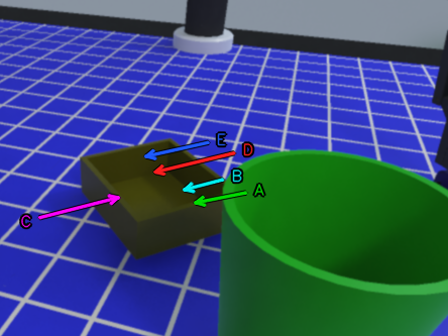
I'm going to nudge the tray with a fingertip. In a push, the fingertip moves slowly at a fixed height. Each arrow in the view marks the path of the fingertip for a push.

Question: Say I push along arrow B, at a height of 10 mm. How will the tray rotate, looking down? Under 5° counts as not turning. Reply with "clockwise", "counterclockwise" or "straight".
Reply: straight
